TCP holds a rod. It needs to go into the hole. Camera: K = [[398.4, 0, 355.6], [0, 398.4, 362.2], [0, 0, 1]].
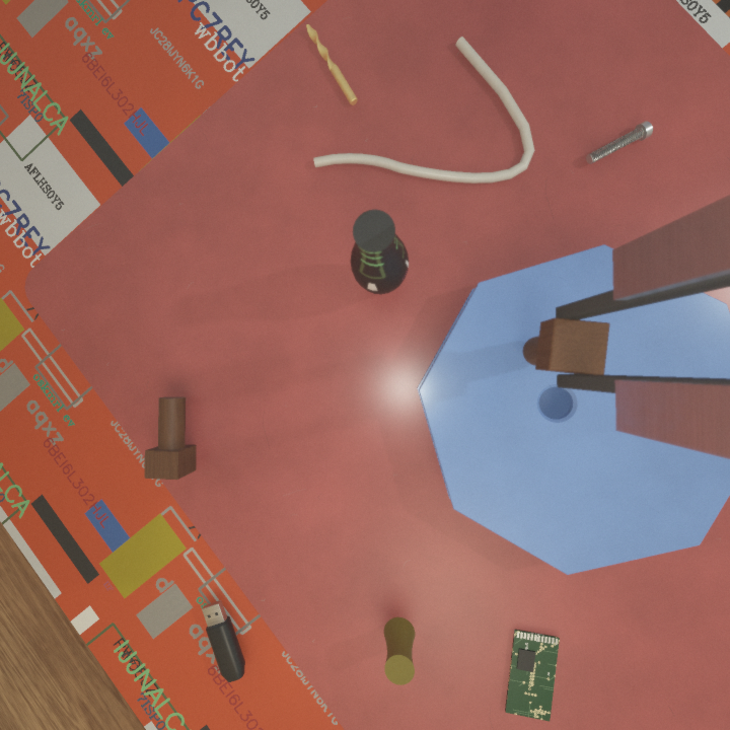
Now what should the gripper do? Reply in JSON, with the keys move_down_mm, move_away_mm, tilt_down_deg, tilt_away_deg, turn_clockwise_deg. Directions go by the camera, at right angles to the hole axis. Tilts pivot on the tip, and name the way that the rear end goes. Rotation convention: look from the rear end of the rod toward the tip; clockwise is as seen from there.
{"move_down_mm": 27.2, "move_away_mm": 14.3, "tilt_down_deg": 0, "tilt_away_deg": 0, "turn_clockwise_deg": 0}

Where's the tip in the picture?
x=538, y=351

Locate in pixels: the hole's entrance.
x=557, y=403

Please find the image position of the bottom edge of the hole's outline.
x=556, y=419

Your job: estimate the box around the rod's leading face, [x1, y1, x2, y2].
[522, 336, 553, 365]

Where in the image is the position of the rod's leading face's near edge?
x=522, y=350

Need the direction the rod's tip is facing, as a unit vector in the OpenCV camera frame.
[0.11, 0.01, 0.99]

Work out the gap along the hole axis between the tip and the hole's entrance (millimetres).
7.2

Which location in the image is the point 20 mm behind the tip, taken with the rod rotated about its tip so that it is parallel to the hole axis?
x=552, y=349

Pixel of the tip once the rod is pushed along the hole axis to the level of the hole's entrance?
x=533, y=351
